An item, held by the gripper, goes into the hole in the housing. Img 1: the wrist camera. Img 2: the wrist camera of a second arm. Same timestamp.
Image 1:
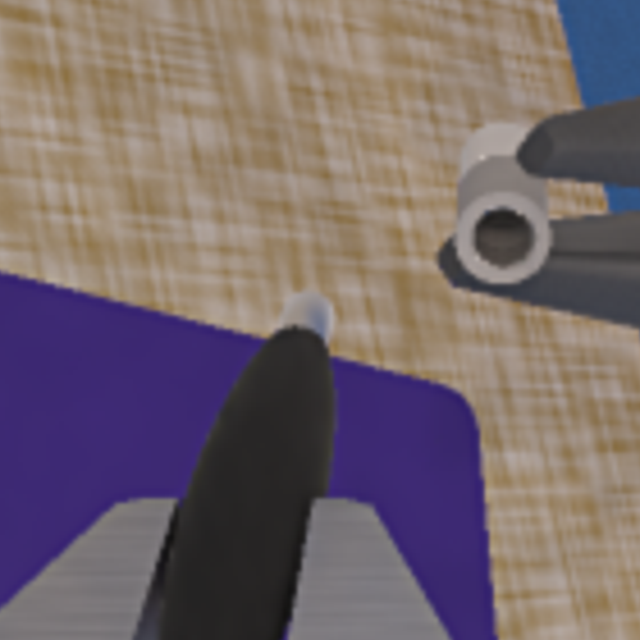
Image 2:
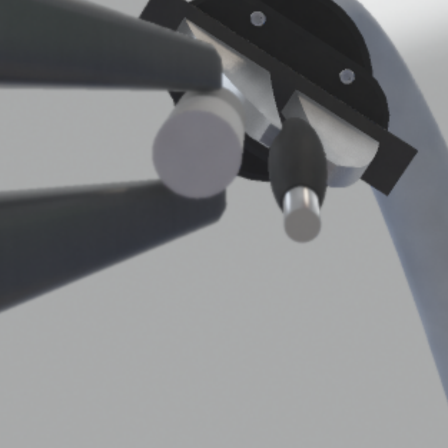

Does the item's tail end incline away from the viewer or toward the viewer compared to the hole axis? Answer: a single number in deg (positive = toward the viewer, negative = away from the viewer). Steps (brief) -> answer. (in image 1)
If it were straight, the item would be seen about 23° from end-on
It's seen about 21° from end-on
Its tail end leans 23 - 21 = 2° toward the viewer, so its tip points away from the viewer
Answer: +2

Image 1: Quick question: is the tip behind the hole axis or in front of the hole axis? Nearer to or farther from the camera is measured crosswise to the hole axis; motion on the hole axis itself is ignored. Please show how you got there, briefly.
Tip at [308, 315], hole at [502, 238]
Gap along the axis ≈ 4.5 mm
Pushed straight in, it lands at [312, 298]
Its miss has a component of 84.6 px away from the viewer
Scale that way ≈ 9.75 px/mm
Offset = 84.6 / 9.75 = 8.7 mm
Answer: behind

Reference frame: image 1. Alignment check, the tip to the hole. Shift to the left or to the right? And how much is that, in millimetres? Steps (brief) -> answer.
Tip at [308, 315], hole at [502, 238]
Gap along the axis ≈ 4.5 mm
Pushed straight in, it lands at [312, 298]
Its miss has a component of 180.8 px to the left
Scale that way ≈ 10.3 px/mm
Offset = 180.8 / 10.3 = 17.6 mm
Answer: 17.6 mm right
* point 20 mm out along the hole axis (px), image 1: [503, 316]
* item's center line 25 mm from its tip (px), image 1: [279, 417]
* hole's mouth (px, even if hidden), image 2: [209, 119]
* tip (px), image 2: [302, 225]
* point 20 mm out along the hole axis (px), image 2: [217, 99]
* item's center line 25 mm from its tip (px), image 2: [298, 180]
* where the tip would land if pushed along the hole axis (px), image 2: [303, 234]
